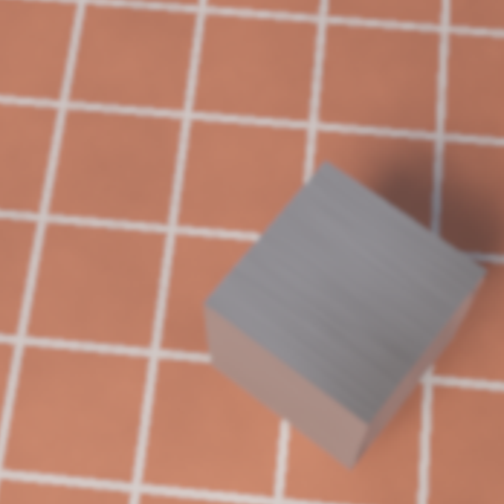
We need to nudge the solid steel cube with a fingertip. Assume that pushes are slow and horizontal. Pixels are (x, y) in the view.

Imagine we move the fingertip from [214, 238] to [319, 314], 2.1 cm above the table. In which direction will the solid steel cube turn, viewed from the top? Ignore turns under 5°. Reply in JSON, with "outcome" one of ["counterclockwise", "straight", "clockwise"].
{"outcome": "straight"}
